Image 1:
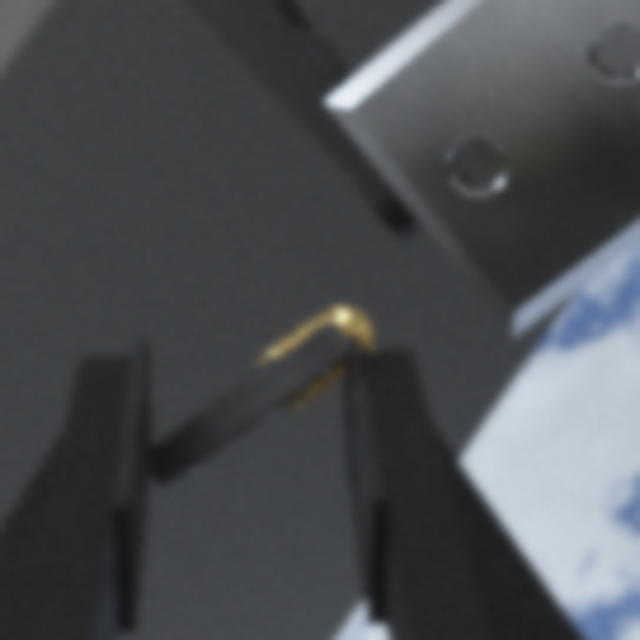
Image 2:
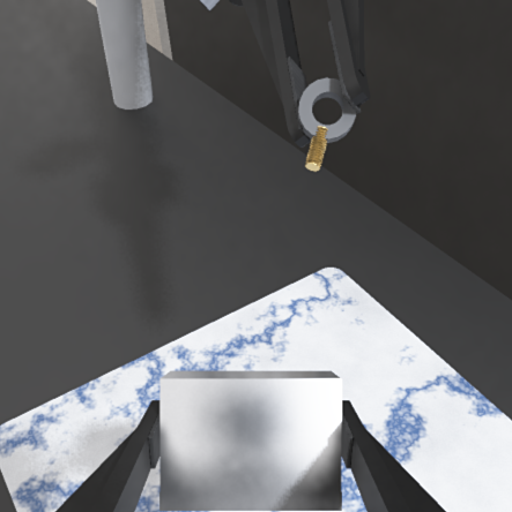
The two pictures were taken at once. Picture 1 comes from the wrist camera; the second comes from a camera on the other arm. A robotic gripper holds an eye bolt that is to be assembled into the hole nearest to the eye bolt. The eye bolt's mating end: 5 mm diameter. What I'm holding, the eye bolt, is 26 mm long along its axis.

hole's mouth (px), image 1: (477, 165)
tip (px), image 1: (348, 335)
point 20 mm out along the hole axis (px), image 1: (452, 195)
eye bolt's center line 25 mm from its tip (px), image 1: (197, 440)
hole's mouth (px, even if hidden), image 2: (299, 375)
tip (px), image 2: (312, 167)
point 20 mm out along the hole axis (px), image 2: (299, 310)
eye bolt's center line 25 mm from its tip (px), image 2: (333, 86)
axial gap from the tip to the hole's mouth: 65.5 mm
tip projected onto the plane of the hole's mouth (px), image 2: (312, 376)
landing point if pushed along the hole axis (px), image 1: (457, 199)
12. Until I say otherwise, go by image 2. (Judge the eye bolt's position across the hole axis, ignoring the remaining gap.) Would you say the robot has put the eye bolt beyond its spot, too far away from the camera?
Yes
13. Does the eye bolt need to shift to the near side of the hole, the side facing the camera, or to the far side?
near
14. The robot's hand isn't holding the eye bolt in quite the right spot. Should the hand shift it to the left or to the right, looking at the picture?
It should shift it to the left.
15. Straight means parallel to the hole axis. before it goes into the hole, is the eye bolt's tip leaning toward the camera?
no
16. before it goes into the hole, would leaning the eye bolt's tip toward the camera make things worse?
no
